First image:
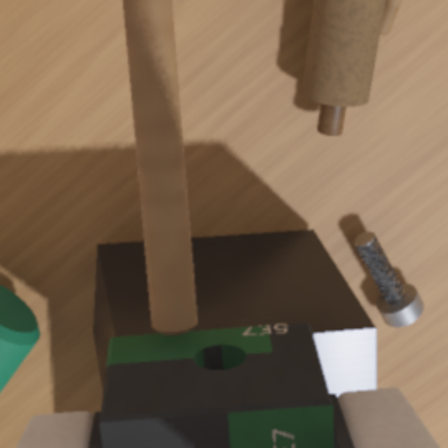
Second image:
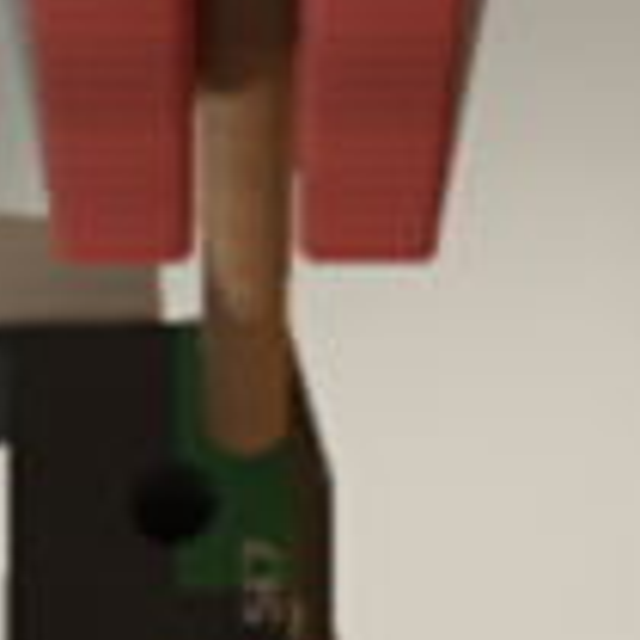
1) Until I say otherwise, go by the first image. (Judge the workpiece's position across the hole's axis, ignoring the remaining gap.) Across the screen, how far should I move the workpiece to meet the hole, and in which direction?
4 mm to the right
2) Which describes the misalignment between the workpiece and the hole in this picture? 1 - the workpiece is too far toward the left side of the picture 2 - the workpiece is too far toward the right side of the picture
1
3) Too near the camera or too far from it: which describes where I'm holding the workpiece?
Too far from it.
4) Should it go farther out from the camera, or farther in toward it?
Farther in toward the camera, 4 mm.
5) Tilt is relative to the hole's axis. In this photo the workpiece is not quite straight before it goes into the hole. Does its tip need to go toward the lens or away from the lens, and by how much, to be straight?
Away from the lens, 7°
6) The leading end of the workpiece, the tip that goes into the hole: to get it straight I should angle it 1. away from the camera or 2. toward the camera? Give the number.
1
